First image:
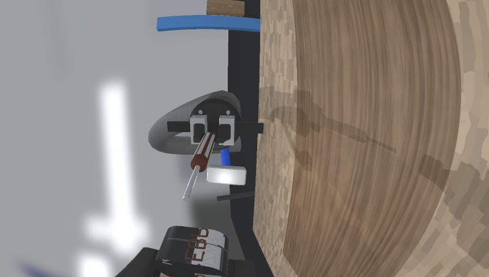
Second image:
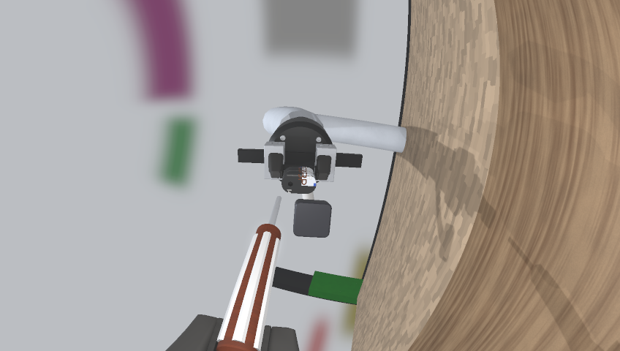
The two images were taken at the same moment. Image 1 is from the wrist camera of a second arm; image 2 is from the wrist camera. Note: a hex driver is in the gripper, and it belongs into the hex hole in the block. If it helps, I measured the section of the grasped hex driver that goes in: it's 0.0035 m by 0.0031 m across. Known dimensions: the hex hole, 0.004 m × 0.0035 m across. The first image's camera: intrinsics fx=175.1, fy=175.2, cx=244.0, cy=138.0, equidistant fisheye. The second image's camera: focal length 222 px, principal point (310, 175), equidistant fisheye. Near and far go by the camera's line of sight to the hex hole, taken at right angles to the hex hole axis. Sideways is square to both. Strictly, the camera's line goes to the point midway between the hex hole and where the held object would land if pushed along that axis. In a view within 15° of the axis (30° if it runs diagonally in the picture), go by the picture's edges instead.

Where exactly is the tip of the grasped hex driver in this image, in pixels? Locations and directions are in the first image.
(185, 199)
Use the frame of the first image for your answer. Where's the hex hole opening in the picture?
(182, 237)
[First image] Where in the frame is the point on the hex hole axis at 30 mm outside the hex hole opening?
(197, 193)
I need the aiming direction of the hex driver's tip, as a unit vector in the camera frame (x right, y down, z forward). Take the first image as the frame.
[0.05, 0.33, -0.94]
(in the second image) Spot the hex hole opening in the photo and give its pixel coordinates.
(290, 184)
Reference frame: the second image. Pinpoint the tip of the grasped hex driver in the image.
(279, 198)
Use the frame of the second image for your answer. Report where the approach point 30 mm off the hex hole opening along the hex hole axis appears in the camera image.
(287, 203)
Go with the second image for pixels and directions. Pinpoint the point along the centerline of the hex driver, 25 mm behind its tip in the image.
(273, 219)
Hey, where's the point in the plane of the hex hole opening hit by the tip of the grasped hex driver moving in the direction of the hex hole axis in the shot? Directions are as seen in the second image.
(282, 181)
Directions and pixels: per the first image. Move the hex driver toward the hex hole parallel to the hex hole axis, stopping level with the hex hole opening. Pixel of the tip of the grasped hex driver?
(170, 237)
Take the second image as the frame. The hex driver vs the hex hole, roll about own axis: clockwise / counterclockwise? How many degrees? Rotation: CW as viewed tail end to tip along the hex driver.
Unclear from this view: probably between 49° clockwise and 9° clockwise. A closer look or another angle would help.
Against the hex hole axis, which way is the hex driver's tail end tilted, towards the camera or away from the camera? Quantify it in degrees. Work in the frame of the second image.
1° towards
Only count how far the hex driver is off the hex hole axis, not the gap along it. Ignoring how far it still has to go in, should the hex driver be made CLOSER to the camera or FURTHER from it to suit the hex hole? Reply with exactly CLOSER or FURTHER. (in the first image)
CLOSER
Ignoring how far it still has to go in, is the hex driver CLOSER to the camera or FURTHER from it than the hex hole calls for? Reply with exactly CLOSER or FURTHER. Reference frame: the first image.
FURTHER
